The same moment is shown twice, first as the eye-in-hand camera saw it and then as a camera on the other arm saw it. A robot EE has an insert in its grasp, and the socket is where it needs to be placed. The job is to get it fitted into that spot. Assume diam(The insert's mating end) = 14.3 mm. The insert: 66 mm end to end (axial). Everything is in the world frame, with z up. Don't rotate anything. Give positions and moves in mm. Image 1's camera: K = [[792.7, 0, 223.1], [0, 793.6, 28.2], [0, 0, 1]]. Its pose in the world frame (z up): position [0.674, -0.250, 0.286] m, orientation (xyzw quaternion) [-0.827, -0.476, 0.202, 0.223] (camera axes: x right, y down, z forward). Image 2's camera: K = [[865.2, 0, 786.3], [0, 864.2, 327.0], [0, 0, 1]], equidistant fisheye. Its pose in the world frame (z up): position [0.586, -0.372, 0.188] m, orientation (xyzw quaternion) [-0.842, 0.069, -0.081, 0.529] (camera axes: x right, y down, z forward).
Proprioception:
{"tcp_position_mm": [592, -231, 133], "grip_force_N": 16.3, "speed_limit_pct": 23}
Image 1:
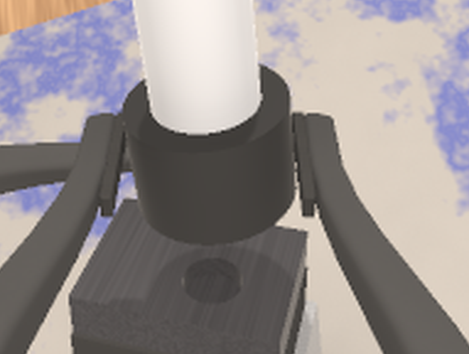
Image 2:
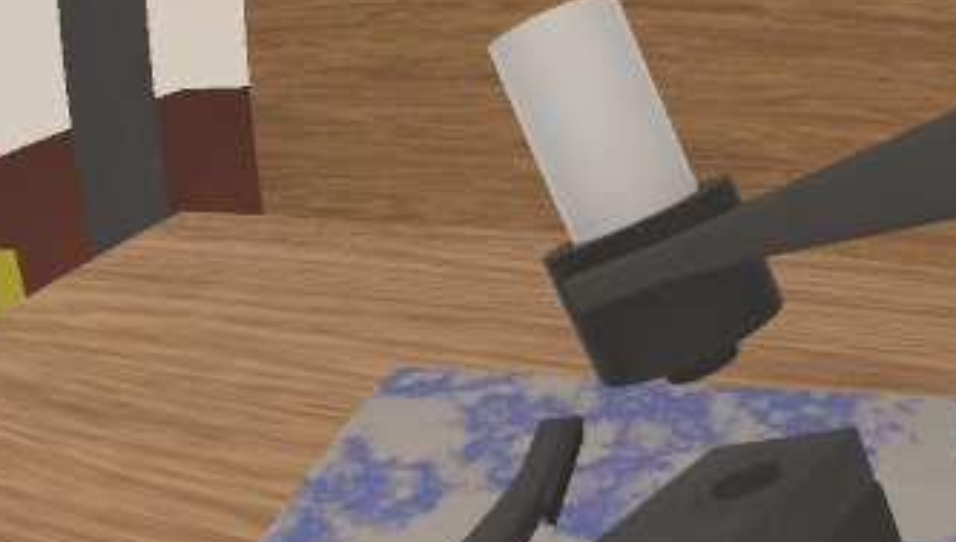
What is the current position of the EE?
[592, -231, 133]
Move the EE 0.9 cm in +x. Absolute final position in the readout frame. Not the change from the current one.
[601, -231, 133]
